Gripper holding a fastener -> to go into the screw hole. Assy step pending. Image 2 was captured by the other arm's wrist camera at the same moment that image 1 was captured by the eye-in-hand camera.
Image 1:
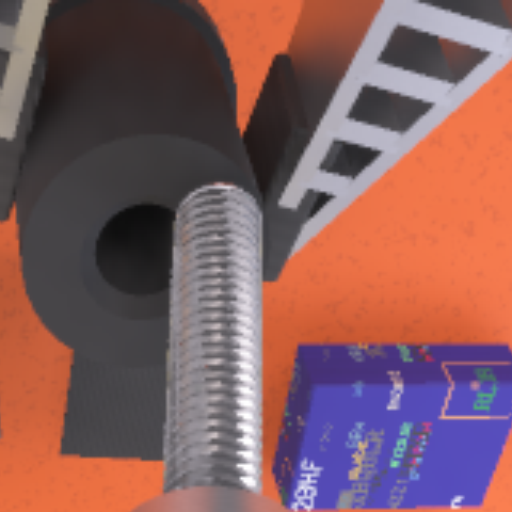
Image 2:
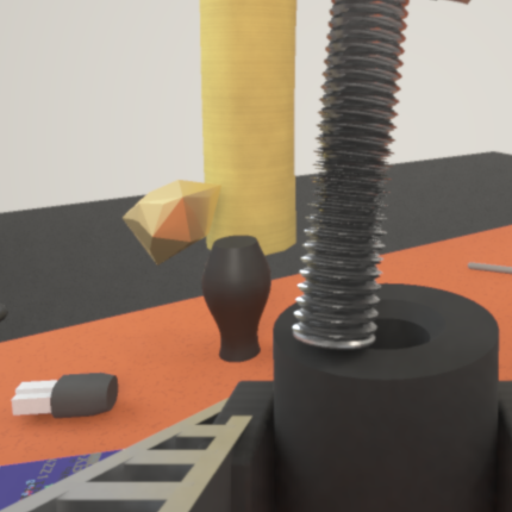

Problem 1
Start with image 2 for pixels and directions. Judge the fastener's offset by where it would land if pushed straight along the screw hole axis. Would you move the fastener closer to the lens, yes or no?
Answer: No
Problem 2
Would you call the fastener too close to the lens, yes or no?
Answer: Yes
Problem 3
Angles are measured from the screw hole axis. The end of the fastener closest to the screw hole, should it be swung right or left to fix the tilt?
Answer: It should be swung right.
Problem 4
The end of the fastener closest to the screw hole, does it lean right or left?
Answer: It leans left.
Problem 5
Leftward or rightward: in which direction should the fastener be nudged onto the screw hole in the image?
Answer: Rightward
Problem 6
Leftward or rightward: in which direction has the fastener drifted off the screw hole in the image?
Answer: Leftward
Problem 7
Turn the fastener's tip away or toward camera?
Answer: away
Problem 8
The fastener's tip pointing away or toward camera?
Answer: toward
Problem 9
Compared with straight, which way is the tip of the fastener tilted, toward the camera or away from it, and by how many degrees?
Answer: Toward the camera, 11°
